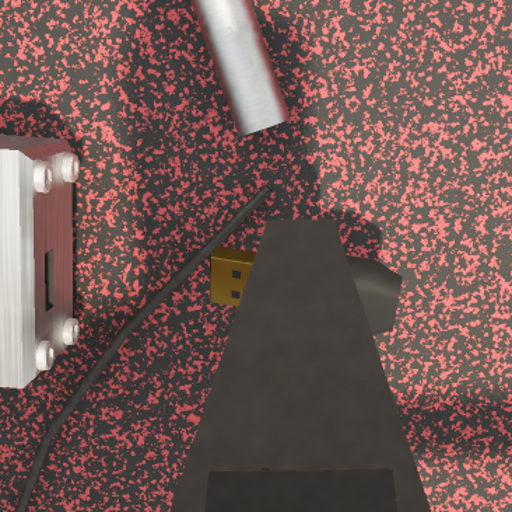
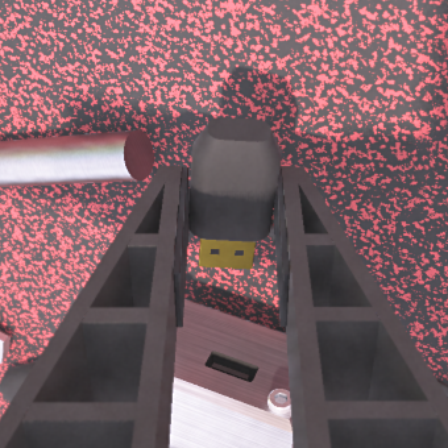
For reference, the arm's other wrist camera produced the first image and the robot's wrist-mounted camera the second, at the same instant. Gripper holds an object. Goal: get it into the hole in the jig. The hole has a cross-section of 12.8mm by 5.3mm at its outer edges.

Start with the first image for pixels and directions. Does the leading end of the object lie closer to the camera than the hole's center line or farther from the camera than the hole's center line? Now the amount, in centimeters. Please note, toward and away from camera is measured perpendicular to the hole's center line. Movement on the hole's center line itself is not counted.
0.08 cm farther
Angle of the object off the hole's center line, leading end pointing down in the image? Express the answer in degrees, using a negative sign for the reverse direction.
-5
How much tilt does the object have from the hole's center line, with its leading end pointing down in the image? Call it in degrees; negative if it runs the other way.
-5
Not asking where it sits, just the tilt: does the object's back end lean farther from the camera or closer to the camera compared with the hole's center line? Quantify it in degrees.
3 degrees closer
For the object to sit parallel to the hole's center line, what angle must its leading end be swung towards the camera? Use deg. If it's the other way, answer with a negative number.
3
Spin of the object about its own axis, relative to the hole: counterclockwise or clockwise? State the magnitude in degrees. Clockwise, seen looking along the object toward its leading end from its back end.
23 degrees counterclockwise
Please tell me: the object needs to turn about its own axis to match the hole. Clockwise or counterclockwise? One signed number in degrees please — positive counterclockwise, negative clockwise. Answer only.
-23
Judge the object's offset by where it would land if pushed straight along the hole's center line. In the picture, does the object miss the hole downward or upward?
It misses upward in the picture.
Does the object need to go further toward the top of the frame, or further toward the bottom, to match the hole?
Further toward the bottom
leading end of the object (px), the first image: [212, 274]
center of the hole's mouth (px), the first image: [49, 280]
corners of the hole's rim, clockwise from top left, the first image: [44, 253], [53, 248], [54, 306], [45, 312]
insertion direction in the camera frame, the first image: [-1.00, -0.08, 0.02]
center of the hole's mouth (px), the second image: [231, 366]
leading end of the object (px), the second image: [225, 260]
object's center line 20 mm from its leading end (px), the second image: [231, 199]
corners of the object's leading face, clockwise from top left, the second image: [199, 251], [252, 254], [252, 270], [198, 267]
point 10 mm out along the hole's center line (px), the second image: [233, 340]
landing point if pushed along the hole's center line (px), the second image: [221, 356]
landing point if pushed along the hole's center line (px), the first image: [52, 262]
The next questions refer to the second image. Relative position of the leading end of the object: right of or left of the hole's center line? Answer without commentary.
left
